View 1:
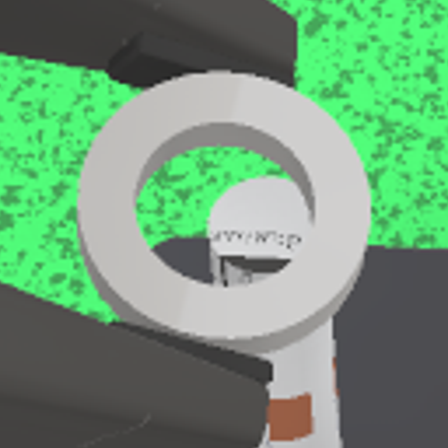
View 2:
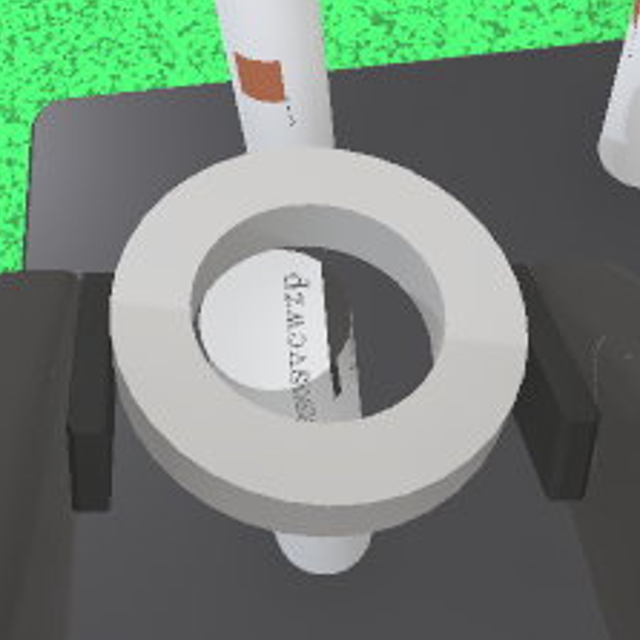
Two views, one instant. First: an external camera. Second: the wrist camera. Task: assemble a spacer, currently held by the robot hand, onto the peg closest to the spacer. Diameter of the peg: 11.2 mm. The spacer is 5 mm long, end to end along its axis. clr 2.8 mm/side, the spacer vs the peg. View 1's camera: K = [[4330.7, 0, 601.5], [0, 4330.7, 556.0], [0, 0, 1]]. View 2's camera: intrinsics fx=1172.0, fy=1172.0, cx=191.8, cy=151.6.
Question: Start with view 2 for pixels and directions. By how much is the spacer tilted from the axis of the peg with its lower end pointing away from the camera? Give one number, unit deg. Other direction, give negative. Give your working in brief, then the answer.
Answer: Lower end at (310, 345)
10 mm back along its center line: (324, 264)
If it were straight, that would be at (299, 283)
The difference has a component of 15.1 px away from the camera
At about 14.52 px/mm, that's 15.1 / 14.52 = 1.0 mm
Its upper end leans asin(1.0 / 10) = 6° that way, so its lower end points towards the camera
Answer: -6

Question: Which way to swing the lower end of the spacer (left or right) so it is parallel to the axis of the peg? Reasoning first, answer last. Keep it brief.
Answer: Lower end at (310, 345)
10 mm back along its center line: (324, 264)
If it were straight, that would be at (299, 283)
The difference has a component of 28.2 px right
At about 16.1 px/mm, that's 28.2 / 16.1 = 1.8 mm
Its upper end leans asin(1.8 / 10) = 10° that way, so its lower end points left
Answer: right

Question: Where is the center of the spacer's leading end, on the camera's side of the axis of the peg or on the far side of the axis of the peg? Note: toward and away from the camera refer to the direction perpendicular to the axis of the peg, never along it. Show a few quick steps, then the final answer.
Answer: View 2: lower end at (310, 345), peg at (274, 317)
View 1: lower end at (222, 226), peg at (266, 224)
Let g be the gap along the axis, d the offset away from view 2's camera, and s the offset to the right in view 2
s ≈ 2.1 mm
In view 2 it looks -2.4 mm out along the axis: 0.41 g + 0.91 d - 0.03 s = -2.4
In view 1 it looks 0.2 mm out along the axis: 0.57 g - 0.03 d - 0.82 s = 0.2
Solving: g = 3.2 mm, d = -4.0 mm
Answer: camera's side
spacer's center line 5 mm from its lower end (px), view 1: (224, 204)
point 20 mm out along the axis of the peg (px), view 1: (254, 100)
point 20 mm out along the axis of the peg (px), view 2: (241, 179)
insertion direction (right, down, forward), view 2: [0.15, 0.53, 0.84]
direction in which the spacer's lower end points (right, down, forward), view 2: [0.00, 0.64, 0.77]
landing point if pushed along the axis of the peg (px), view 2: (314, 362)
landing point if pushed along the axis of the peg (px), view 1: (224, 245)

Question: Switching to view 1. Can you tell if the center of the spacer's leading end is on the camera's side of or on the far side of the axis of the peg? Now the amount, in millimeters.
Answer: 1.9 mm to the camera's side

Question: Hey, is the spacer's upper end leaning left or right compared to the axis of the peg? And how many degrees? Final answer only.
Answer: 5° right

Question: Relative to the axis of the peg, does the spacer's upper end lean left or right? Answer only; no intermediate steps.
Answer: right
